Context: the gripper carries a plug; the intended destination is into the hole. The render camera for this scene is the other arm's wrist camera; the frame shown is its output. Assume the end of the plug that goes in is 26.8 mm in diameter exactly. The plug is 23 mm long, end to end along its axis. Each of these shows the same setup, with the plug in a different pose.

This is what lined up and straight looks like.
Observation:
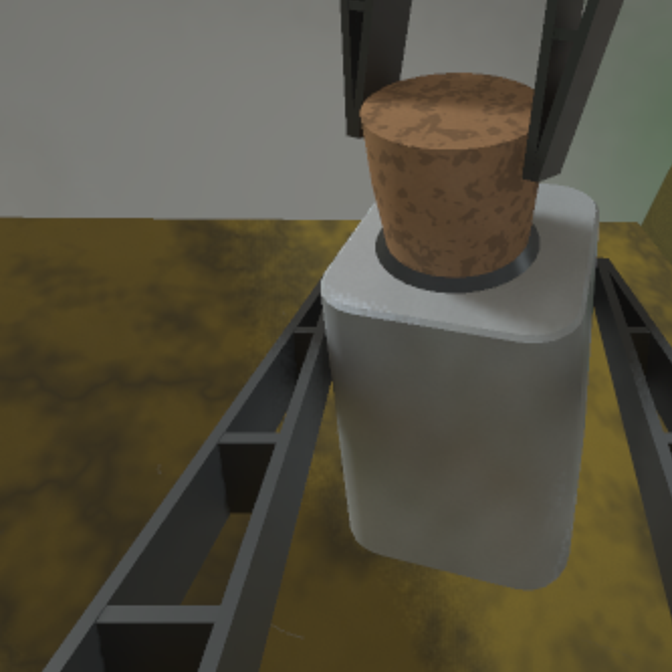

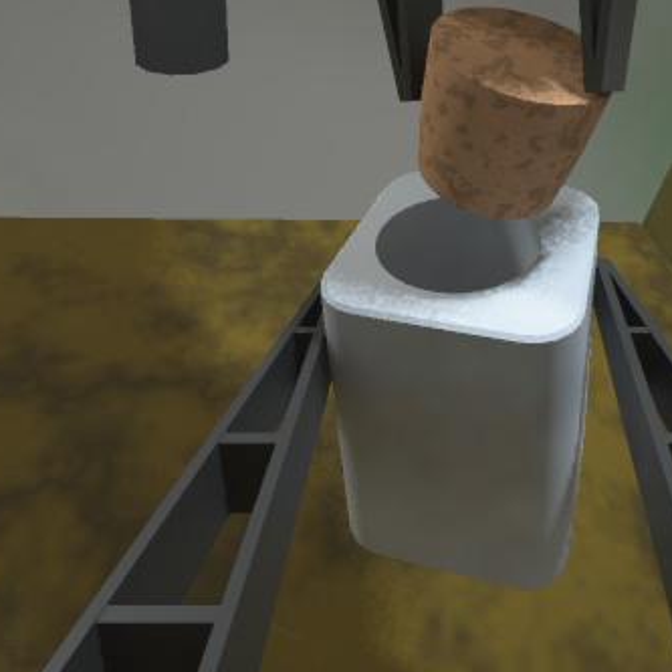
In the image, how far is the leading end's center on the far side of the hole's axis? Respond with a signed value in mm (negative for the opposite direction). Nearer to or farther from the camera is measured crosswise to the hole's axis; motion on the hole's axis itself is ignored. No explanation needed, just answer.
3.8
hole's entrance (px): x=457, y=239

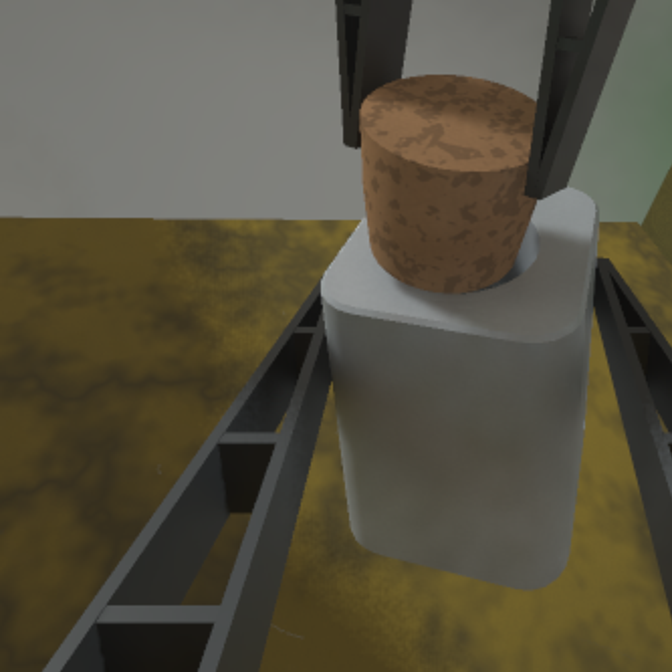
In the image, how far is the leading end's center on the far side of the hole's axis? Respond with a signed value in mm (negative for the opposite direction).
-3.4
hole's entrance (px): x=457, y=239

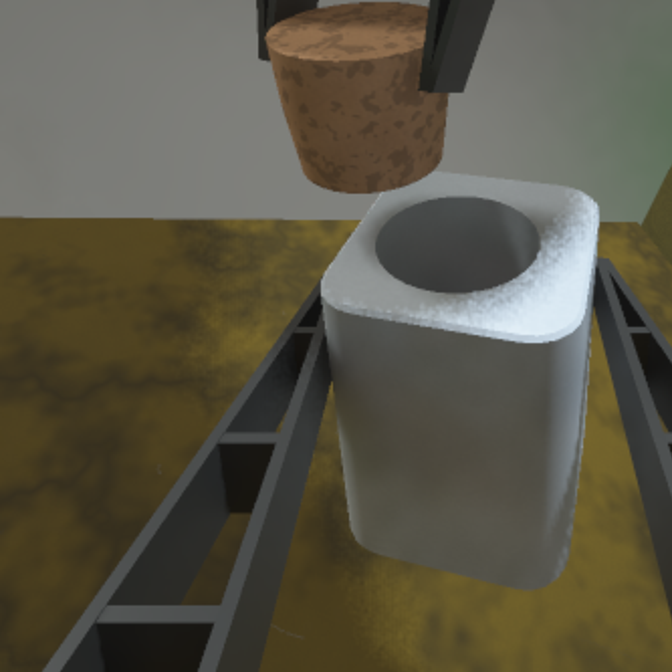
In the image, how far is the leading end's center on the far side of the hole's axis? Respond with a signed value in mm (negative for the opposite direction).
8.6
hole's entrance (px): x=457, y=239

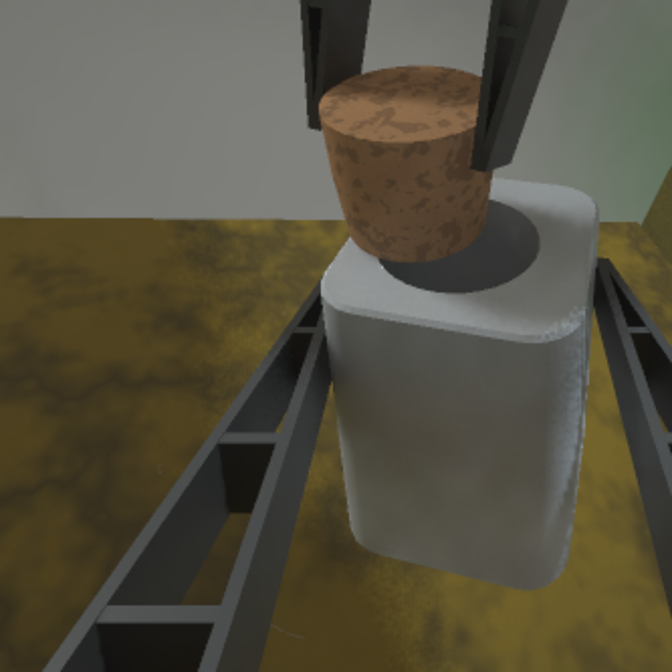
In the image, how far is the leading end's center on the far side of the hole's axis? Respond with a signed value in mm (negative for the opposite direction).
5.5
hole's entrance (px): x=457, y=239

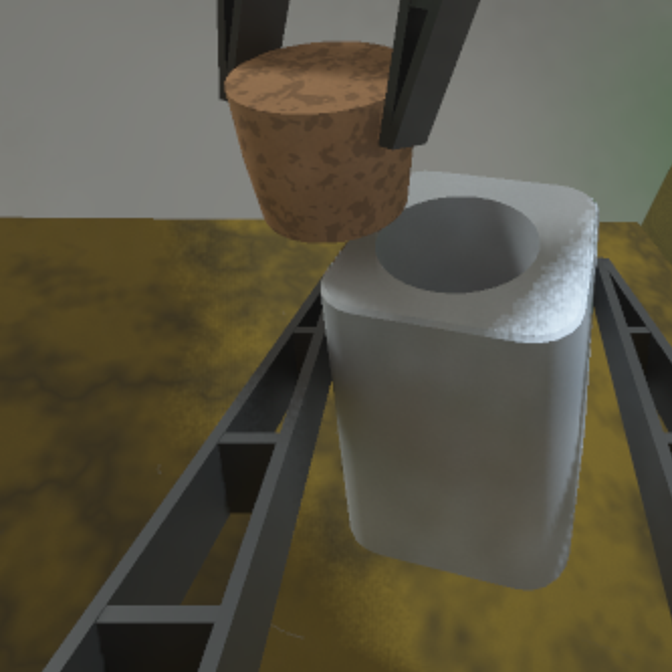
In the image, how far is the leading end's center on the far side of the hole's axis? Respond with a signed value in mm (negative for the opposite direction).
4.9
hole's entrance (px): x=457, y=239

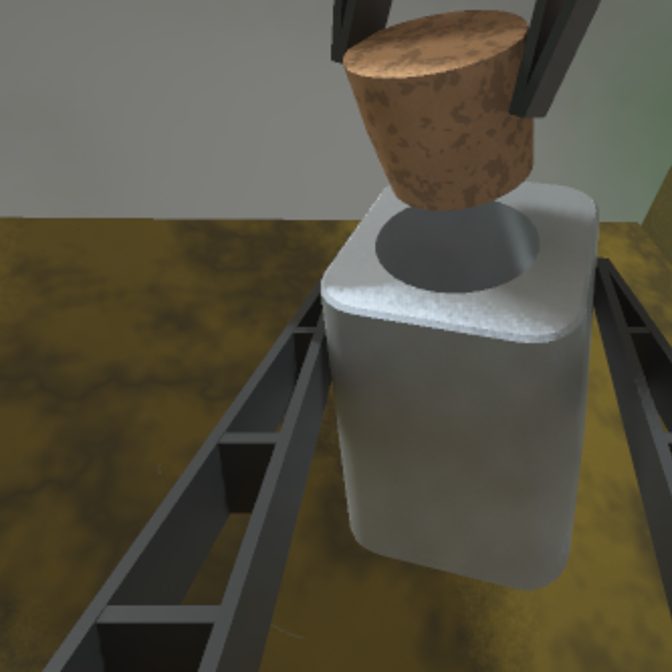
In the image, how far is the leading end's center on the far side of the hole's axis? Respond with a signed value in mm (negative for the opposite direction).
3.3
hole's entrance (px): x=457, y=239

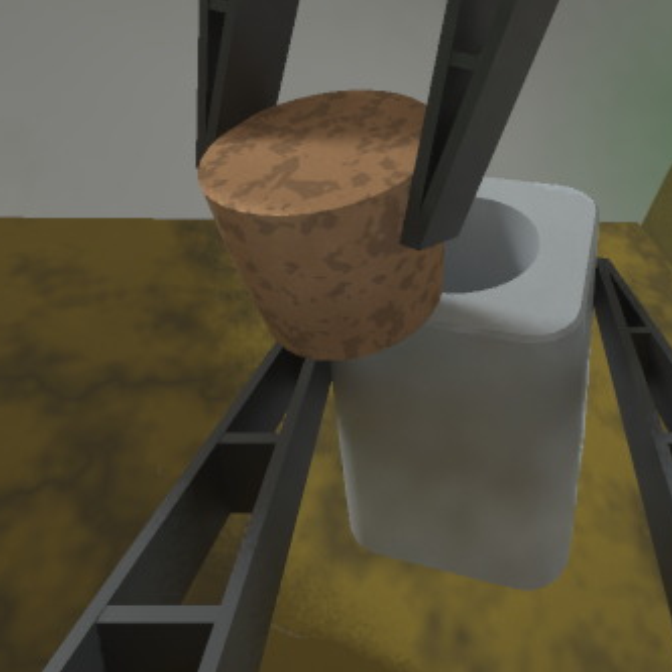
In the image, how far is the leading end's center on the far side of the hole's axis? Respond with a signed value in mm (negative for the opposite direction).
-20.2
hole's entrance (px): x=457, y=239
